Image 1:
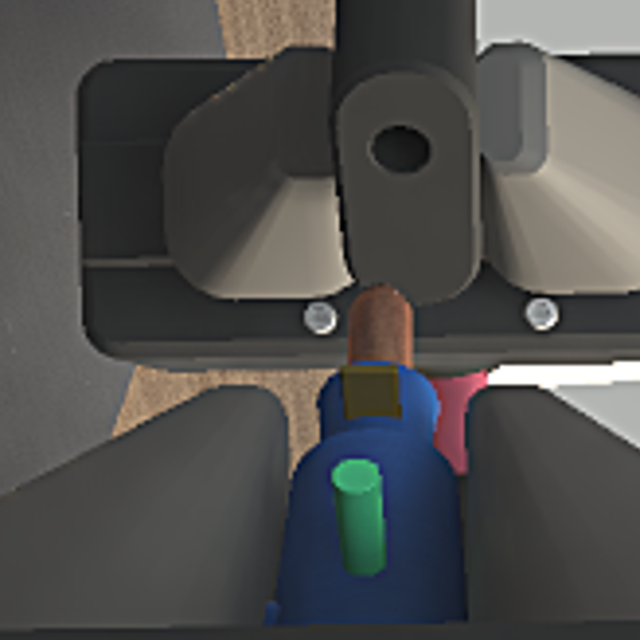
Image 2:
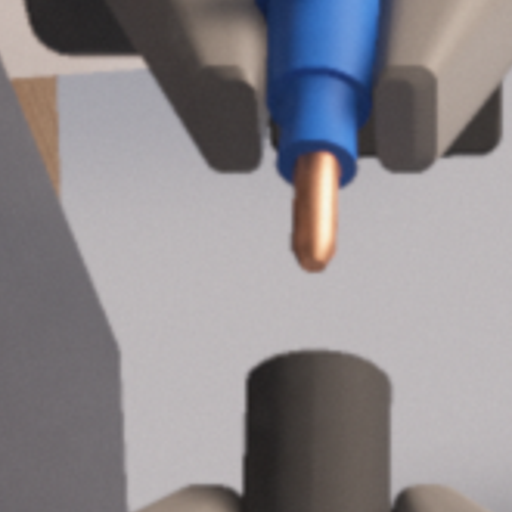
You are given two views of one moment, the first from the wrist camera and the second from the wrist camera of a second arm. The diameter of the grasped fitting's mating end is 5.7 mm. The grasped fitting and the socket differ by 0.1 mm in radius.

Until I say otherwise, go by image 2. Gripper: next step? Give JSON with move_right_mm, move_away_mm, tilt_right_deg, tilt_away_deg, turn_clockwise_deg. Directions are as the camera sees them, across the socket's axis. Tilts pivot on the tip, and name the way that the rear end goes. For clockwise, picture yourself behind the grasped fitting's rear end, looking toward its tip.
{"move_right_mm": 1.4, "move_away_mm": -0.7, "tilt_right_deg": -1, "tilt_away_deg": -6, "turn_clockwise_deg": 0}

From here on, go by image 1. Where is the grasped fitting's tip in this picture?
[381, 297]

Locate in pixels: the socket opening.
[400, 150]

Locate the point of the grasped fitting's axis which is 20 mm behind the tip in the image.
[376, 450]

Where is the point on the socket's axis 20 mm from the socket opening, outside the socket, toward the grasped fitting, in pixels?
[397, 290]

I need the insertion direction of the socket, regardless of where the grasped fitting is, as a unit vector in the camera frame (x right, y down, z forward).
[-0.04, -0.79, 0.61]

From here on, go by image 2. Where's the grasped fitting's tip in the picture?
[312, 265]

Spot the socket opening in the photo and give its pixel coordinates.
[321, 429]

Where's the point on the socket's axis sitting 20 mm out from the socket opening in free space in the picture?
[324, 274]

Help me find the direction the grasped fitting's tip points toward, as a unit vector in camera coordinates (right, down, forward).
[0.00, 0.93, -0.37]

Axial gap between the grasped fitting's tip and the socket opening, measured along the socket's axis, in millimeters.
21 mm

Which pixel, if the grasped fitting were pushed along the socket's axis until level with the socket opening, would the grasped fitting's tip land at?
[309, 431]

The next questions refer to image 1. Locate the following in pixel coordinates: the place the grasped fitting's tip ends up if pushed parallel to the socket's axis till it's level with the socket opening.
[385, 146]

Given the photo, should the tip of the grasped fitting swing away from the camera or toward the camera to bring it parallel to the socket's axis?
toward

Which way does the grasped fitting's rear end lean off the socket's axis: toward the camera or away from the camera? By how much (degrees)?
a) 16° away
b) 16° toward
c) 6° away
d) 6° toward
d
